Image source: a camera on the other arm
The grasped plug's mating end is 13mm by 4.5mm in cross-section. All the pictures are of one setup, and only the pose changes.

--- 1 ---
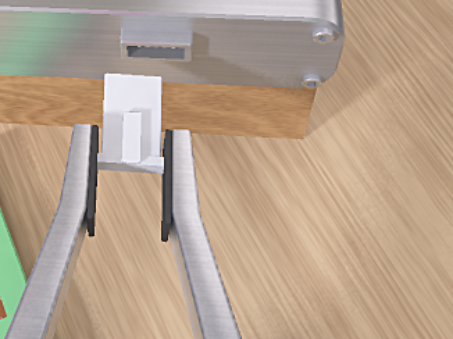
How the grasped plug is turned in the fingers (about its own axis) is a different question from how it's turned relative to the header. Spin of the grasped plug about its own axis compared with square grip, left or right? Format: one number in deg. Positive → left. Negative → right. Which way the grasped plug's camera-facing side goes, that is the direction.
-1

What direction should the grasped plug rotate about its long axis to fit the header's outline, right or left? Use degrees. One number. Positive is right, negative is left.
-4

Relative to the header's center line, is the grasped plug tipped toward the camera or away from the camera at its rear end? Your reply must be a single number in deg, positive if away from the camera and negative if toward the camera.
4

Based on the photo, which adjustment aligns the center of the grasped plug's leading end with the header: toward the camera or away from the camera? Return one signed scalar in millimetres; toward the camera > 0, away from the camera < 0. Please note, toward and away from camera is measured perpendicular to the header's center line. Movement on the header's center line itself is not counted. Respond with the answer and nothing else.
0.7

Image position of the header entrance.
(156, 52)

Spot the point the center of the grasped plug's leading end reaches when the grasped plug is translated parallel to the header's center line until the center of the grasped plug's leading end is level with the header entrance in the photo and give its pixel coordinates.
(134, 52)

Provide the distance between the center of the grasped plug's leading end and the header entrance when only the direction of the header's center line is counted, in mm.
6.9

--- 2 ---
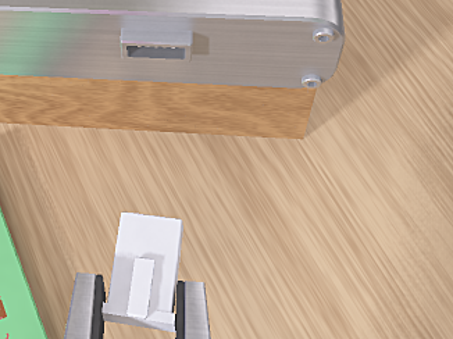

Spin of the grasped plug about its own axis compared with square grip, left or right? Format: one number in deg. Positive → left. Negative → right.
4

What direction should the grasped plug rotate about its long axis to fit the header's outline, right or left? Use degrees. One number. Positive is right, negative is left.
4

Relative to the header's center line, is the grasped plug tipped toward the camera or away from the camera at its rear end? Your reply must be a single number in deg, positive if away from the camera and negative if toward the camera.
-1

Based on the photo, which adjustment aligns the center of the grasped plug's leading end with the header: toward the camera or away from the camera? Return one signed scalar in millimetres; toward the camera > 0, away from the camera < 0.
4.1

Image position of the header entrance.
(156, 52)

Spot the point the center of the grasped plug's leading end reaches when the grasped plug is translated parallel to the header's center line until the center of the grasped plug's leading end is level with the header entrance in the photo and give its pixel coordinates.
(157, 61)

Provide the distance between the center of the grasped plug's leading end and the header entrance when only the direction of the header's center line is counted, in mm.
38.6

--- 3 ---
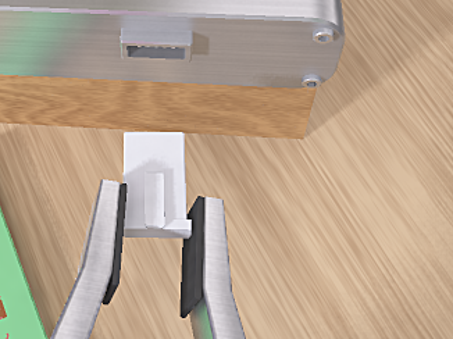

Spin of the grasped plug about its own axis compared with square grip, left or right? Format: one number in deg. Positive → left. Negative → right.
12

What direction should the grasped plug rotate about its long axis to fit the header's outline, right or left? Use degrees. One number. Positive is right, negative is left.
1

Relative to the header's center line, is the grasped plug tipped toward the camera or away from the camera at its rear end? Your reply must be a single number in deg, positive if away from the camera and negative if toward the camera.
0

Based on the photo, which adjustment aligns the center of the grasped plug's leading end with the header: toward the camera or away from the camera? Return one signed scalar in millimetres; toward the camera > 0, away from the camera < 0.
-2.4

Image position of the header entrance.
(156, 52)

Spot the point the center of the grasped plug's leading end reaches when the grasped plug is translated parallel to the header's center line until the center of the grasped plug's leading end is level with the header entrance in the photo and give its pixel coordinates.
(157, 47)

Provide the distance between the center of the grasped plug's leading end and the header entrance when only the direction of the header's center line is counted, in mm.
22.6

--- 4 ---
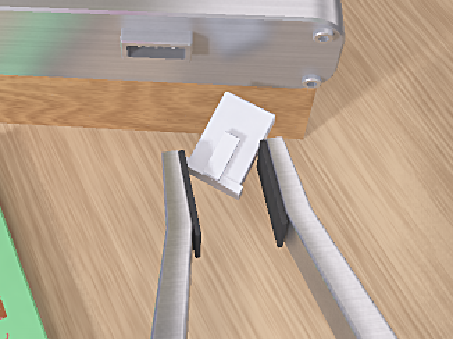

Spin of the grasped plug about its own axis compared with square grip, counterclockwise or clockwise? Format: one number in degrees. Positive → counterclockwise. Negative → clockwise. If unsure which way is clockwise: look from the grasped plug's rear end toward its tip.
3

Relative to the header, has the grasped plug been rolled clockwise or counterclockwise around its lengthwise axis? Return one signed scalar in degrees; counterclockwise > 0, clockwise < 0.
1

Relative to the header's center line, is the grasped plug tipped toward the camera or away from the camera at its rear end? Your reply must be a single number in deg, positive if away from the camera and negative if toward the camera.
6

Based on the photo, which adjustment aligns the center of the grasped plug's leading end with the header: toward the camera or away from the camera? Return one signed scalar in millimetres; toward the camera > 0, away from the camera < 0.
16.9

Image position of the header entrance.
(156, 52)

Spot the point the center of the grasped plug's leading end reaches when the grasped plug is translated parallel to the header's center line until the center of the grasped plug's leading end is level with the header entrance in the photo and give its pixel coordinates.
(249, 90)

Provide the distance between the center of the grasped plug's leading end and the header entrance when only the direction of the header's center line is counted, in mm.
4.2

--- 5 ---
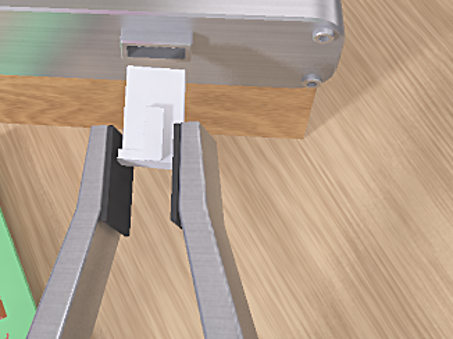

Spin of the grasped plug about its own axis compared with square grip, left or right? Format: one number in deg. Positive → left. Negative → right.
-21

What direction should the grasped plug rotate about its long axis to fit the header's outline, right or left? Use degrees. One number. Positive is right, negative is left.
-2

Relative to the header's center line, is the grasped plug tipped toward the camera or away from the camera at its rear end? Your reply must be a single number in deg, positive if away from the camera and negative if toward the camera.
8

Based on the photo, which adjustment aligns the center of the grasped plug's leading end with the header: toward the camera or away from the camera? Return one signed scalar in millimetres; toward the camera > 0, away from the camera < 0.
-5.5

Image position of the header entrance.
(156, 52)

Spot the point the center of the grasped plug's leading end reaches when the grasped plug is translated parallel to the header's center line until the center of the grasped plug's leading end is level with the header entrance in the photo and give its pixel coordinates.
(157, 40)

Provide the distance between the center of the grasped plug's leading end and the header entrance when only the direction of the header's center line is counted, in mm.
8.0

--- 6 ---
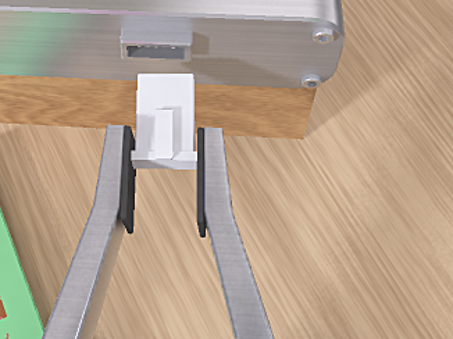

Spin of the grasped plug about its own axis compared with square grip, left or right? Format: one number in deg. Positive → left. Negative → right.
0

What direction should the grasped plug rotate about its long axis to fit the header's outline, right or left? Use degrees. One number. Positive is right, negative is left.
5

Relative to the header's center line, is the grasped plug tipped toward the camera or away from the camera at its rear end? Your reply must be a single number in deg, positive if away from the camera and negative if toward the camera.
2

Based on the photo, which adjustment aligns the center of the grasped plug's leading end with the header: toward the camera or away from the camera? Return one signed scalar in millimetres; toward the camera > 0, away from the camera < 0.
3.4

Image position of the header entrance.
(156, 52)

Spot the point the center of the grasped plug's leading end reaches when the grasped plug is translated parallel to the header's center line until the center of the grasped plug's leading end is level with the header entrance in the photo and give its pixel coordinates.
(166, 60)

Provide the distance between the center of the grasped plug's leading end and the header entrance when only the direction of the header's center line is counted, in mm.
4.7

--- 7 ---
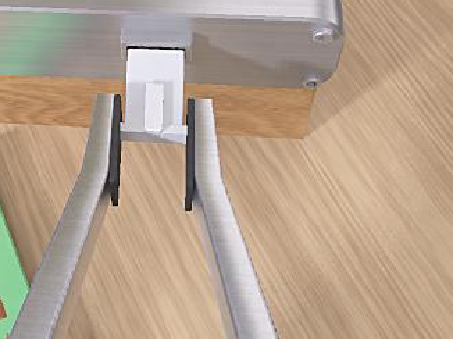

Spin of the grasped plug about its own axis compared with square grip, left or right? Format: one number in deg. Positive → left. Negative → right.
0

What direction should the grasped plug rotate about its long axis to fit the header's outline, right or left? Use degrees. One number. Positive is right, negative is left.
0

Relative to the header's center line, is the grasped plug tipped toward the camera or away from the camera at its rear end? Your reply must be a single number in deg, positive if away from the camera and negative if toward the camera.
0

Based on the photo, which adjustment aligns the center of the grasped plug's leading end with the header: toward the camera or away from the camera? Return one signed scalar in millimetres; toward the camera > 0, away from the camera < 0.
0.0

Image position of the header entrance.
(156, 52)

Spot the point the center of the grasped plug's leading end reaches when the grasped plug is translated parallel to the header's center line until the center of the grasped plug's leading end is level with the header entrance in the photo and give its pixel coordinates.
(156, 52)

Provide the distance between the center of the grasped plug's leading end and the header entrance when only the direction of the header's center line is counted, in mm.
0.4

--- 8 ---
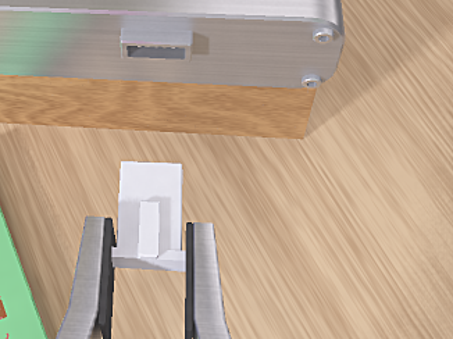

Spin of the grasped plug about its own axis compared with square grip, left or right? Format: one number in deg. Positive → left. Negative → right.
0

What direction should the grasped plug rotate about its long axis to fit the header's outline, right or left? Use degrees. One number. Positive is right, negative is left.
1

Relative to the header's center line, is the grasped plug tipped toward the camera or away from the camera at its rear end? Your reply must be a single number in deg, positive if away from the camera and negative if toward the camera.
-5

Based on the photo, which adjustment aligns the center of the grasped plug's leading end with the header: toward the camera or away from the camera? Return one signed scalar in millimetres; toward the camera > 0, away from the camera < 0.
-1.6

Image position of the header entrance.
(156, 52)

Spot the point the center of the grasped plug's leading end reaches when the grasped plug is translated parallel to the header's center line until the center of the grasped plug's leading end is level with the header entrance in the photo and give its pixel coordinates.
(155, 49)

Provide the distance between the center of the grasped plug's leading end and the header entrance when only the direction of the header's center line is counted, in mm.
29.3
